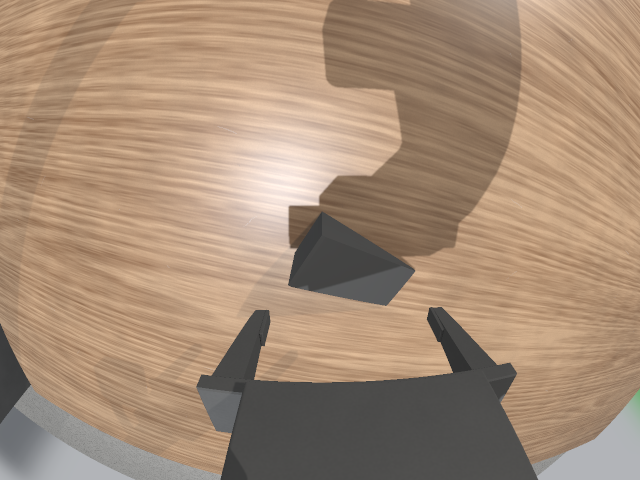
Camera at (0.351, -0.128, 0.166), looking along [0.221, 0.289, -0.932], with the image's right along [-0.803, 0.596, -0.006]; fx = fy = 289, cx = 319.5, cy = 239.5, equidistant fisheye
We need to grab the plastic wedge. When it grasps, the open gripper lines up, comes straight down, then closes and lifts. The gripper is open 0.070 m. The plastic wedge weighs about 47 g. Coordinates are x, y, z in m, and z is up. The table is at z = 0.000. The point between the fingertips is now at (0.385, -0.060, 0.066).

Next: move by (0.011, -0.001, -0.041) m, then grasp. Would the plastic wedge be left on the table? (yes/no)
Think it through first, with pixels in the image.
Open fingertips: (266, 281) and (389, 280)
Their height above the table: 0.025 m
Way in: clear.
The fingers overlap it by 0.013 m from their tips.
They meet a corner or a slope.
That's too steep for friction to hold.
Answer: yes

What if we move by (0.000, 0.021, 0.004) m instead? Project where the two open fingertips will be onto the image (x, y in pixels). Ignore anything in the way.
(299, 350) and (446, 343)
